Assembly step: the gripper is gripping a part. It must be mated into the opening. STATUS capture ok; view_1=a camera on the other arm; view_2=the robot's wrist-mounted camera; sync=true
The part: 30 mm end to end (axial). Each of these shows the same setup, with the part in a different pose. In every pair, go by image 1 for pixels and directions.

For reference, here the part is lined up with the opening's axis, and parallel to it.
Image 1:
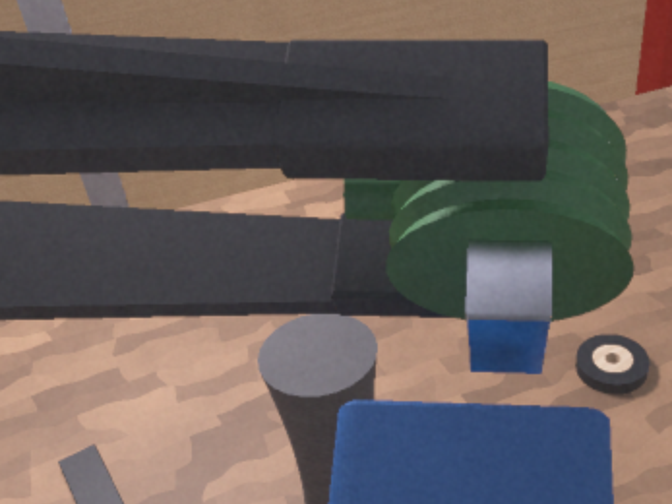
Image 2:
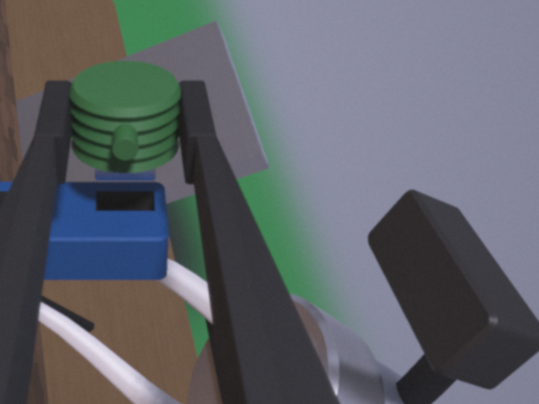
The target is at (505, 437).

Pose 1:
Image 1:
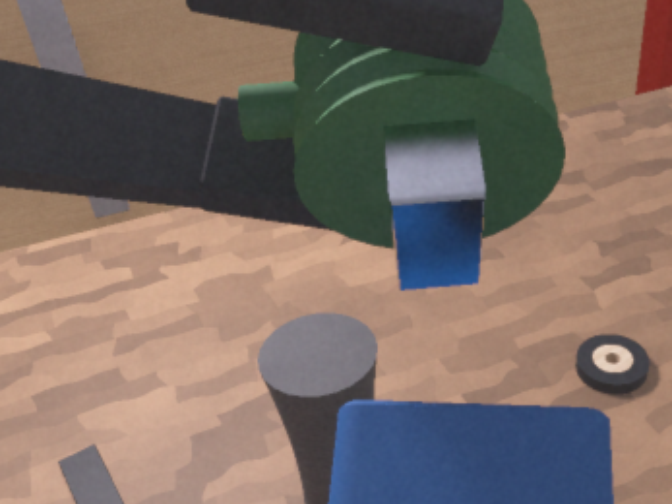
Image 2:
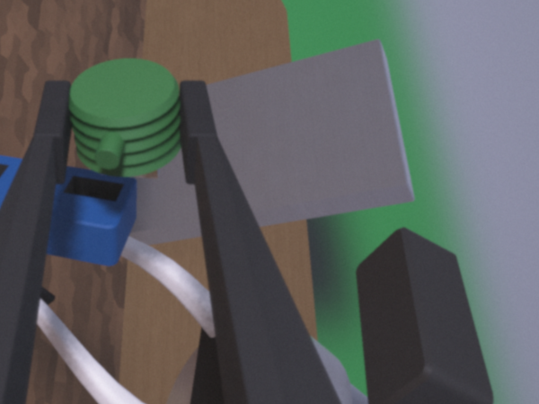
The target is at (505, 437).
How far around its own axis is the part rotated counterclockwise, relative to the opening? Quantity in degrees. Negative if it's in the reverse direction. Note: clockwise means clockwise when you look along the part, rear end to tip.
3
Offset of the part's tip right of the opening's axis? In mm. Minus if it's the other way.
-8.4
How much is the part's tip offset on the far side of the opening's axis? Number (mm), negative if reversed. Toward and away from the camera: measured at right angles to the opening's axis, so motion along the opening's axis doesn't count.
-15.2
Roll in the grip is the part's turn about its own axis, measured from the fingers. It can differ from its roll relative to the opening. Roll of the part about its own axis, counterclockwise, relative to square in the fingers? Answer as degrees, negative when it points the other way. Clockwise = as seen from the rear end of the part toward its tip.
-13
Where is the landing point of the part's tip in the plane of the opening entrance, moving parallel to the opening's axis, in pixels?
(430, 391)

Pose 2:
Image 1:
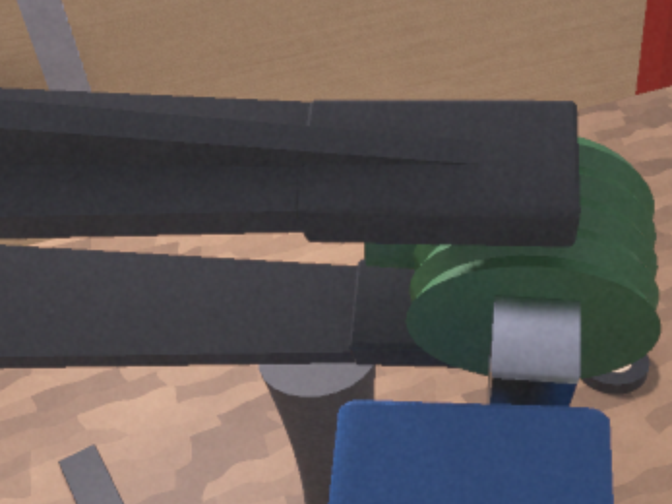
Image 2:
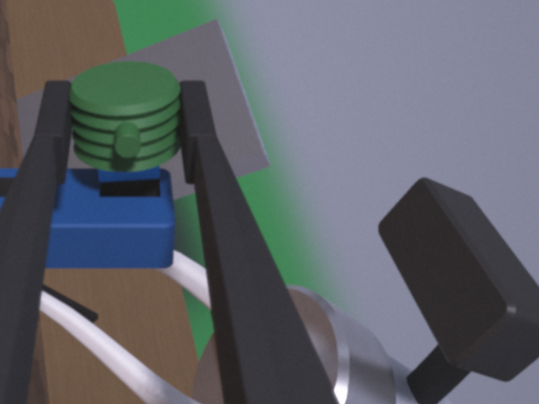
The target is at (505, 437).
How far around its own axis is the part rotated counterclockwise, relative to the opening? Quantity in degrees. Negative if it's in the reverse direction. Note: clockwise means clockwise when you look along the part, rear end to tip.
2
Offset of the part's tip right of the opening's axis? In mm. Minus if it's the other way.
2.7
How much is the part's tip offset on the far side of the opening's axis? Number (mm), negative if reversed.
0.4
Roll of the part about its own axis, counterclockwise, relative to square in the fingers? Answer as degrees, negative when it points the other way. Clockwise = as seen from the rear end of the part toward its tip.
2
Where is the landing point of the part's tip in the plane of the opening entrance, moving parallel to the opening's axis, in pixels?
(528, 438)

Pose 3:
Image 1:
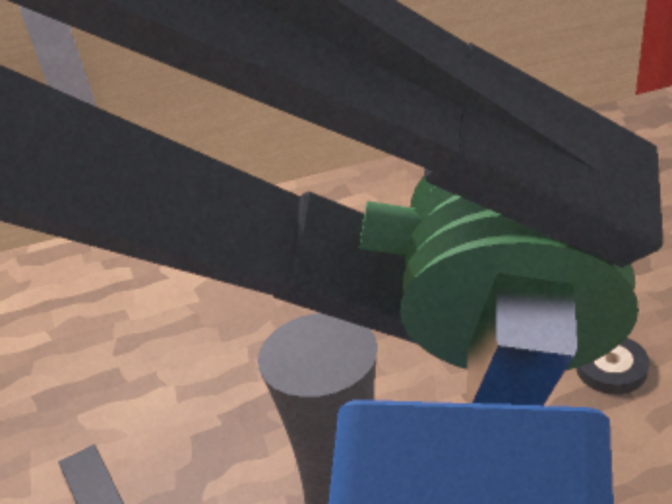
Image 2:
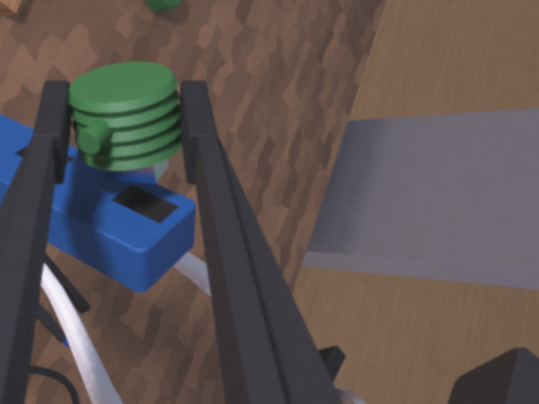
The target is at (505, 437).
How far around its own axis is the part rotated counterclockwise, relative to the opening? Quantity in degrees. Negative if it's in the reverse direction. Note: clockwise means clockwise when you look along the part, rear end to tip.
13
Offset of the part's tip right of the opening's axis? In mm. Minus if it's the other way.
1.4
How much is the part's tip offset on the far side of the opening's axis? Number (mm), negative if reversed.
4.9
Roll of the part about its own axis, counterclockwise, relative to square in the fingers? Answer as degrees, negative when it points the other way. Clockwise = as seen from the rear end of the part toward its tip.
-26
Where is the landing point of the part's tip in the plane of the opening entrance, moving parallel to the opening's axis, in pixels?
(517, 448)
